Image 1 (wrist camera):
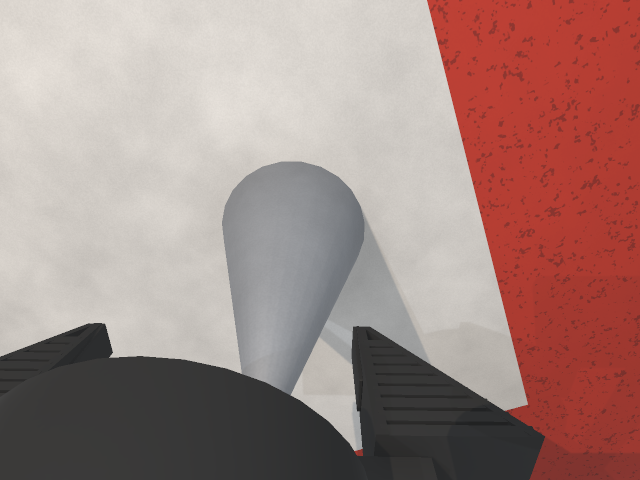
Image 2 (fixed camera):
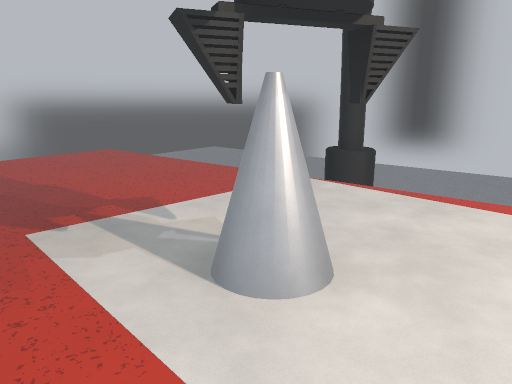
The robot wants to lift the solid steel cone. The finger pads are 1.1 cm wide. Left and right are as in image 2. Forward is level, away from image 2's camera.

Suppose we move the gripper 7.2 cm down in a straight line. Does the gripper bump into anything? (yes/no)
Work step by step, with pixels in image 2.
Path of the gripper's tip: (300, 103) to (296, 222)
Height above the table: 10.5 cm to 3.3 cm
After 2.7 cm, the body of the gripper hits the solid steel cone at (281, 73).
Answer: yes
